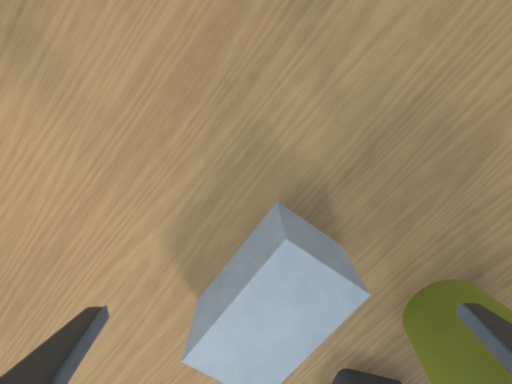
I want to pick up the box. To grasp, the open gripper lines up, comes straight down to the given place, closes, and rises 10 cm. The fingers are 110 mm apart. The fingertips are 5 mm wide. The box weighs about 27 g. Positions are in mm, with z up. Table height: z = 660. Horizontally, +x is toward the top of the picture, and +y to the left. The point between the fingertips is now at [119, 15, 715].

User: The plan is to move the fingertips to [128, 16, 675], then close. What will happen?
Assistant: It slips out as the fingers close.

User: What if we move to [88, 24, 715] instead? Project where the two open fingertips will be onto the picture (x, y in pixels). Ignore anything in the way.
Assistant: [98, 383] and [414, 379]

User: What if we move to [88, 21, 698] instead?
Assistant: [126, 343] and [399, 340]
